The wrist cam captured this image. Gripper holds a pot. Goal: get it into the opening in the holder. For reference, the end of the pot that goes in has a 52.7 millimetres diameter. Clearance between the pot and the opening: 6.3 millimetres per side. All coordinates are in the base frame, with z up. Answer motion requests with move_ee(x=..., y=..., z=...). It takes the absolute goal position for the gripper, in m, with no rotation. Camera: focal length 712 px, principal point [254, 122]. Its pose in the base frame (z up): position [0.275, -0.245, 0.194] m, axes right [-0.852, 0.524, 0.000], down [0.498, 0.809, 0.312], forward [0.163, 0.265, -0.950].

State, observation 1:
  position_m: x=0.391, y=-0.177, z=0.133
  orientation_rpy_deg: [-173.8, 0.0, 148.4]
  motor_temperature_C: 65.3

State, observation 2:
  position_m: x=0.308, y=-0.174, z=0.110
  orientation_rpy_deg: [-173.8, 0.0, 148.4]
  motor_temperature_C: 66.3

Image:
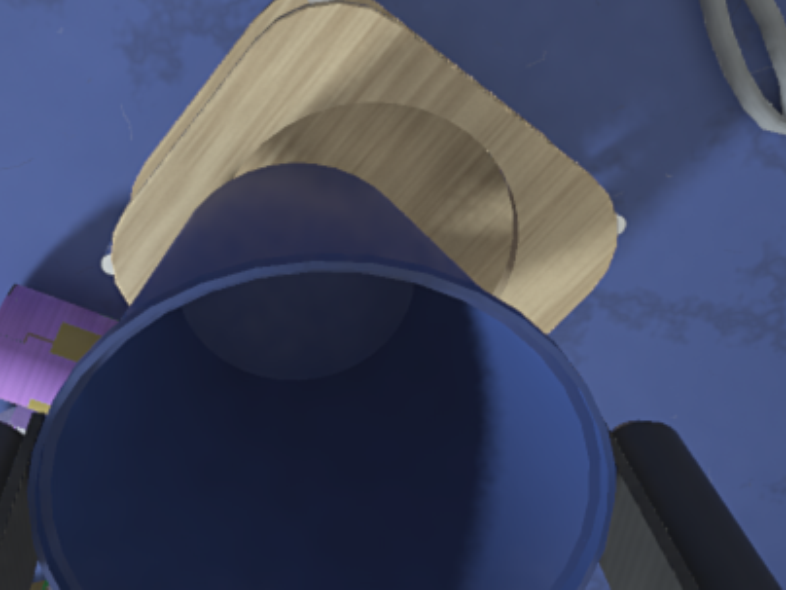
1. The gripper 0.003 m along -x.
move_ee(x=0.305, y=-0.174, z=0.110)
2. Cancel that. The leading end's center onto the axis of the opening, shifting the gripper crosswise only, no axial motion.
move_ee(x=0.292, y=-0.171, z=0.110)
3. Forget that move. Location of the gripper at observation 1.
x=0.391, y=-0.177, z=0.133
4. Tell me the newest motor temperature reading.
66.3 C
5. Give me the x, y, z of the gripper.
x=0.308, y=-0.174, z=0.110
